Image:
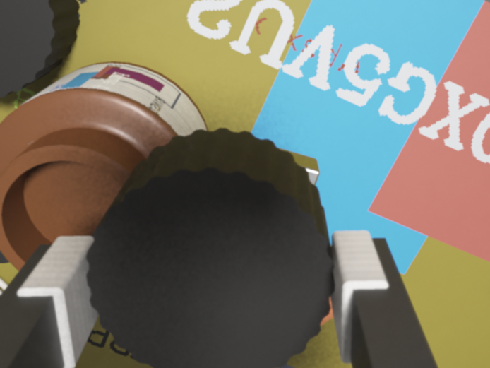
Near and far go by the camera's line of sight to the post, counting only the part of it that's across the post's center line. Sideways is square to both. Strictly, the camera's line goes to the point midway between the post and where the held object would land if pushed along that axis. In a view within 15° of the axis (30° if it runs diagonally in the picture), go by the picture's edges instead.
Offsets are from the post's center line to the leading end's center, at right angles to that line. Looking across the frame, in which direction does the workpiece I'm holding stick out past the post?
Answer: To the right.

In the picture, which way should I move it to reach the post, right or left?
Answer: left

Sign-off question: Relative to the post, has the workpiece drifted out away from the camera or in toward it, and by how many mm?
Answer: In toward the camera, 27.2 mm

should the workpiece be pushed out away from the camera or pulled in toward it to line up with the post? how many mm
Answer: pushed out away from the camera, 27.2 mm
